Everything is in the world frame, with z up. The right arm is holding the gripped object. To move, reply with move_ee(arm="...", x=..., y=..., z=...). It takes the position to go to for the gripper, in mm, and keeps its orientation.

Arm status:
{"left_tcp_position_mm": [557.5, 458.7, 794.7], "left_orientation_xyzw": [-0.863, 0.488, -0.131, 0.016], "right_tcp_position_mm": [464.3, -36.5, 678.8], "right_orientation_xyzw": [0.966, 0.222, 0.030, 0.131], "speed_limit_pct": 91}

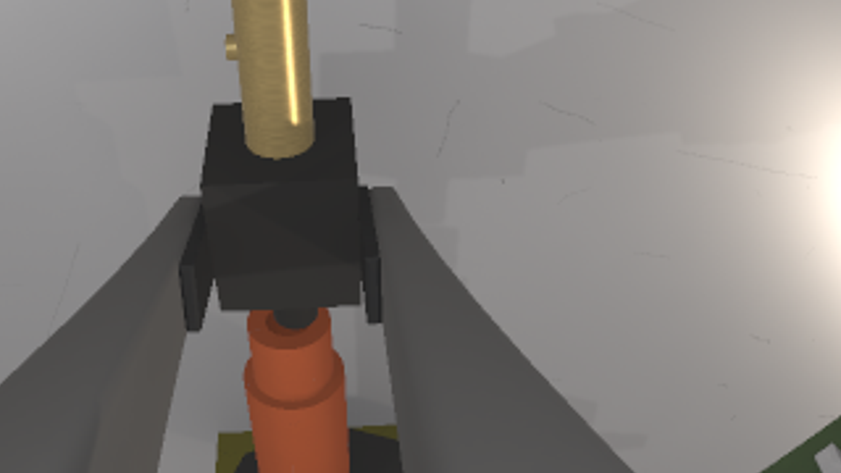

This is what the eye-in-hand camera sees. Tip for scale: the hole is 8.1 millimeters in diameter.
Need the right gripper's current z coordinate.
678.8 mm
